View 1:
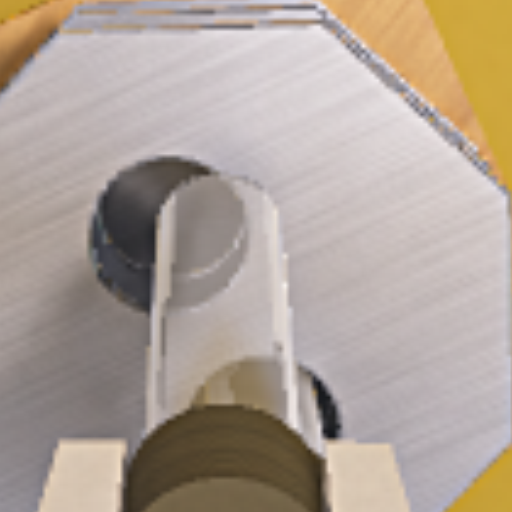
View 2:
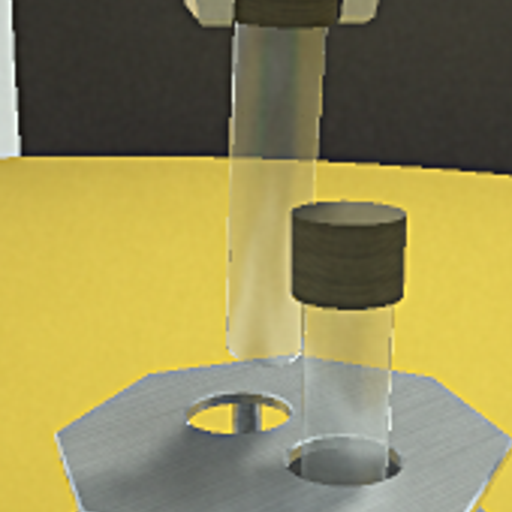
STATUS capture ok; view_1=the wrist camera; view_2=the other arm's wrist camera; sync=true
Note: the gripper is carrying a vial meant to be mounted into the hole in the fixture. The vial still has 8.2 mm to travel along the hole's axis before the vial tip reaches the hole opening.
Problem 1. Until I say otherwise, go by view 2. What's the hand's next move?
Swing the vial's tail end 3° left and 10° away from the camera, pivoting on its tip. Shift the vial 4.0 mm left and 3.8 mm towards the camera. Then guide it straight in.
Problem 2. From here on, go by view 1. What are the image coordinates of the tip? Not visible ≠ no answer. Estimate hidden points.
x=219, y=227
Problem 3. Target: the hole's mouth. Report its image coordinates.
x=169, y=236
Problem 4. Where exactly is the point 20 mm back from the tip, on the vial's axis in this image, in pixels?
x=220, y=318
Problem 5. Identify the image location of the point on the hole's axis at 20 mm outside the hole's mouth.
x=164, y=286
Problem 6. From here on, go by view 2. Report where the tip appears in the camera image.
x=264, y=349
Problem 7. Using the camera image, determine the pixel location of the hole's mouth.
x=238, y=410
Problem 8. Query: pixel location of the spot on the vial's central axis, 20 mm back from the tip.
x=270, y=223
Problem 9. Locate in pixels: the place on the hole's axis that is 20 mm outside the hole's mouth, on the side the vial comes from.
x=235, y=279
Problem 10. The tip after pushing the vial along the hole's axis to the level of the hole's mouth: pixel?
x=265, y=400
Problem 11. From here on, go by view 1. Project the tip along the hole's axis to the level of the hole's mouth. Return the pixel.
x=218, y=209
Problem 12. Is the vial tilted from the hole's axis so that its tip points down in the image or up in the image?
up
